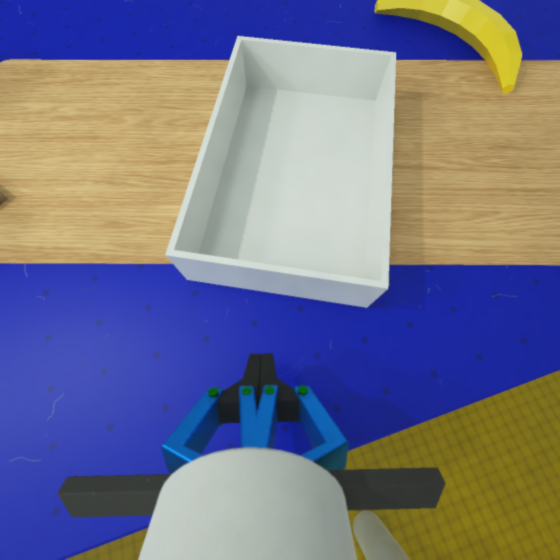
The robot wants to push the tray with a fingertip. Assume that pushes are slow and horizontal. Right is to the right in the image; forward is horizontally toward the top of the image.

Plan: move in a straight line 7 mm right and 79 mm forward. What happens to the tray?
It slides along with almost no turn.
